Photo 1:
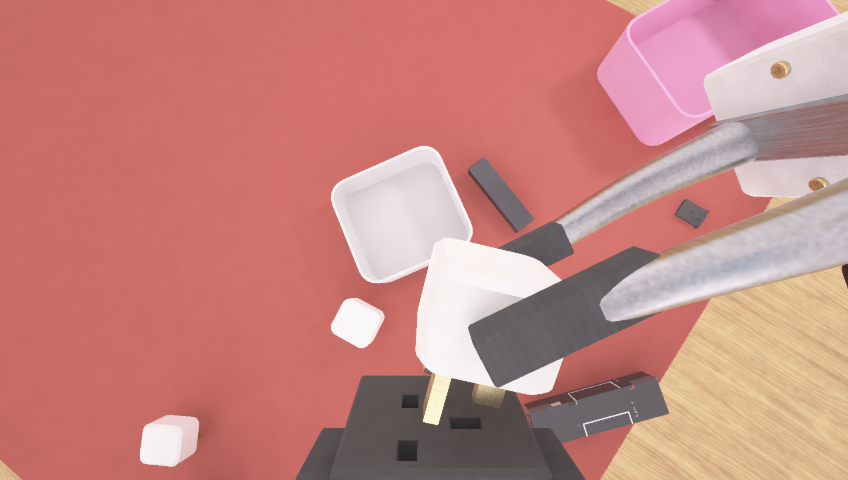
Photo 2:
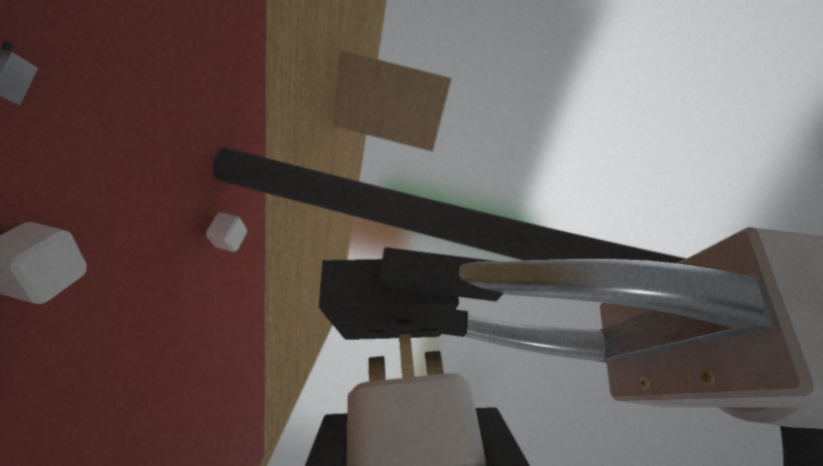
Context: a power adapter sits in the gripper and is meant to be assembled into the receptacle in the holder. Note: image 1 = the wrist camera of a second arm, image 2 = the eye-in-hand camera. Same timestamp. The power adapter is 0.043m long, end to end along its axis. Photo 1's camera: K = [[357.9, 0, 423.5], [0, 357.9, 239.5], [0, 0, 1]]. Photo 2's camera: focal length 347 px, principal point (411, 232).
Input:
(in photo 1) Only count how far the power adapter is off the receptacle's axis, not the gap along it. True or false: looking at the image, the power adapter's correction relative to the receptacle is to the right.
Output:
False
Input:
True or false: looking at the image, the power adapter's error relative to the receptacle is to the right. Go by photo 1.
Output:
True
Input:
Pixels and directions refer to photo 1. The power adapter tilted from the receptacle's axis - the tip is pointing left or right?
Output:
Left
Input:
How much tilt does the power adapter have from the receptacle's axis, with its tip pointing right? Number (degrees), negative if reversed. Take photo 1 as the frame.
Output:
-14
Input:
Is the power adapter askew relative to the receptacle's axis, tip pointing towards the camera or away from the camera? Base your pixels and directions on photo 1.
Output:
Away
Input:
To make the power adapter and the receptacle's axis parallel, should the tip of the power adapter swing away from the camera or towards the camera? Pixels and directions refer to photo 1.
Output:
Towards
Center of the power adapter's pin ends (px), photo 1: (460, 397)
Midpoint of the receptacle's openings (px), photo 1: (440, 422)
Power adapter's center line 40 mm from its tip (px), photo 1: (497, 271)
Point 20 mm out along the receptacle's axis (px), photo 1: (441, 360)
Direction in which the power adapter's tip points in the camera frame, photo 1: [-0.23, 0.95, 0.21]
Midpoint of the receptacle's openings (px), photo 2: (402, 326)
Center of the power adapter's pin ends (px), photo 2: (404, 345)
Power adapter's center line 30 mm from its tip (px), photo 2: (412, 436)
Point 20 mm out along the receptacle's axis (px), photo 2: (404, 380)
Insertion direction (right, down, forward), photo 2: [-0.04, -0.89, 0.45]
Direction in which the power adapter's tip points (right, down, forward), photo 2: [-0.10, -0.76, 0.64]
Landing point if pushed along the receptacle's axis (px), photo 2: (403, 322)
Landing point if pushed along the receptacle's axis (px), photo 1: (460, 423)
